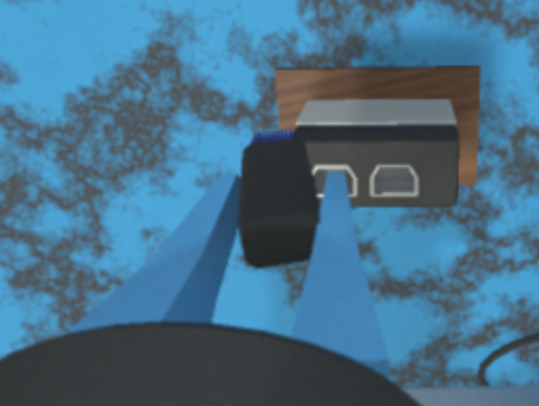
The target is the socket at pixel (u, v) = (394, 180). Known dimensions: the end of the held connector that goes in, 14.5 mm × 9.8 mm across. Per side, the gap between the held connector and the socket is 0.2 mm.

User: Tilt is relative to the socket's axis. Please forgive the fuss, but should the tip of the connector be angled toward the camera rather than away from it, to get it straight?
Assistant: Yes
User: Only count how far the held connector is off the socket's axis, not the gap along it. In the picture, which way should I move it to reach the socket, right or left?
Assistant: right
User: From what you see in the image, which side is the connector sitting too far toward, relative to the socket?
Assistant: The left
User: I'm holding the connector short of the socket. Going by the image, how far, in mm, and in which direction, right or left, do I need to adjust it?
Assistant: 39.6 mm, right
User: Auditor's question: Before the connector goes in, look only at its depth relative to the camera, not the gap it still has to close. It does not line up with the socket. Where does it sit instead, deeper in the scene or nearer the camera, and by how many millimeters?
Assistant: Nearer the camera, 12.7 mm
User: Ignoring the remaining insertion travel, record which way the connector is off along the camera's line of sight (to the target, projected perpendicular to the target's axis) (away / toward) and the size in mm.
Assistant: Toward, 12.7 mm
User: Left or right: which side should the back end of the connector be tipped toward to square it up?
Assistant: Left
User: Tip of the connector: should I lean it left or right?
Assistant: Right.
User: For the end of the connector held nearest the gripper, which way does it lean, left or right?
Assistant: right
